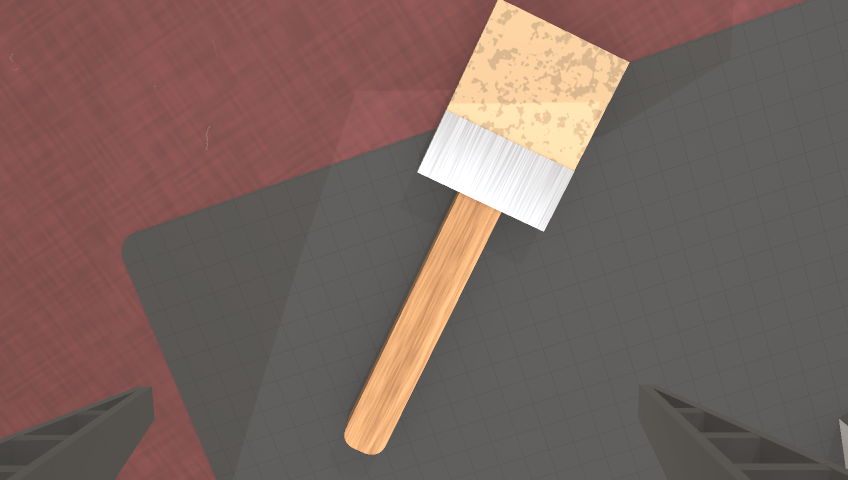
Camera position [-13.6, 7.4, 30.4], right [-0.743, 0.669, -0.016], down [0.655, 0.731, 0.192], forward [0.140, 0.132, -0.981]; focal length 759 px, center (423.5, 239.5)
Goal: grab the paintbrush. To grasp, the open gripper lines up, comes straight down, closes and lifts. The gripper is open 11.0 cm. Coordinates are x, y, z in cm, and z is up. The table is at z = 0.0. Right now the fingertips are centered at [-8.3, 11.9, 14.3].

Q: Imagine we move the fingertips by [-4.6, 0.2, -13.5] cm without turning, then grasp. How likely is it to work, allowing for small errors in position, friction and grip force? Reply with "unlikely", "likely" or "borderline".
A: likely

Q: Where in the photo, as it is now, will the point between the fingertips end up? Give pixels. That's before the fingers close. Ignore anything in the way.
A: [501, 194]

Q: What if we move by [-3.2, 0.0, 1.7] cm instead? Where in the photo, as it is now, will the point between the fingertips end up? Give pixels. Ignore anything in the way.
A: [507, 336]

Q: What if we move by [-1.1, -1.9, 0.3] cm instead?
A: [371, 315]
